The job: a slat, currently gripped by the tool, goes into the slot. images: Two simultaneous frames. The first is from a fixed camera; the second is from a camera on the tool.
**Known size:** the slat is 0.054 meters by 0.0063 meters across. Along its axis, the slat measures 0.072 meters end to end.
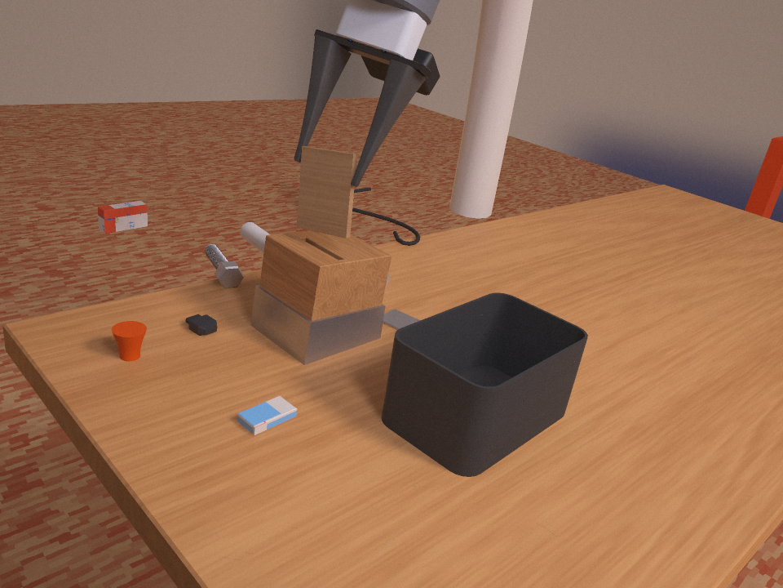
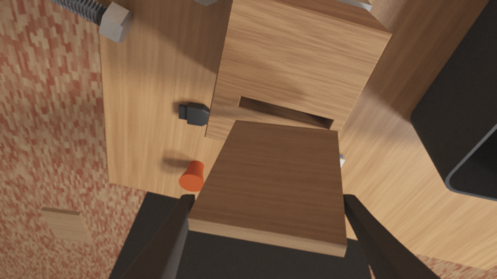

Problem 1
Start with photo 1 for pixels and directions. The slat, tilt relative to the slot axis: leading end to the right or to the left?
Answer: right

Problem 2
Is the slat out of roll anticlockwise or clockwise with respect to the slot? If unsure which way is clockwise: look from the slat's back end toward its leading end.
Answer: anticlockwise

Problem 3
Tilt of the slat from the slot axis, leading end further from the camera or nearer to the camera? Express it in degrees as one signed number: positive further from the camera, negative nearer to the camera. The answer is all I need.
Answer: -7

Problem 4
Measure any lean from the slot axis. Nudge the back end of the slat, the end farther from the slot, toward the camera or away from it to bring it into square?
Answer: Toward the camera
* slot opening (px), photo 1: (321, 248)
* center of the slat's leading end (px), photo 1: (322, 232)
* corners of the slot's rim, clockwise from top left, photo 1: (300, 238), (306, 237), (344, 258), (338, 259)
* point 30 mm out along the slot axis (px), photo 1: (326, 216)
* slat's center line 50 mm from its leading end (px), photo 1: (327, 176)
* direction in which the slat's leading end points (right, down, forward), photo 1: [-0.10, 0.96, 0.27]
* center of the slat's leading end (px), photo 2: (284, 130)
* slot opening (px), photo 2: (285, 113)
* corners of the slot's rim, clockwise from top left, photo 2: (240, 96), (333, 120), (328, 129), (238, 107)
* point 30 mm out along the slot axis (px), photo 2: (287, 145)
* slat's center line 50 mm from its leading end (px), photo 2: (272, 192)
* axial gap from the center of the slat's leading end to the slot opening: 15.1 mm
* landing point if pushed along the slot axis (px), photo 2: (284, 115)
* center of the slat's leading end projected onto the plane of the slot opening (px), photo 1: (320, 248)
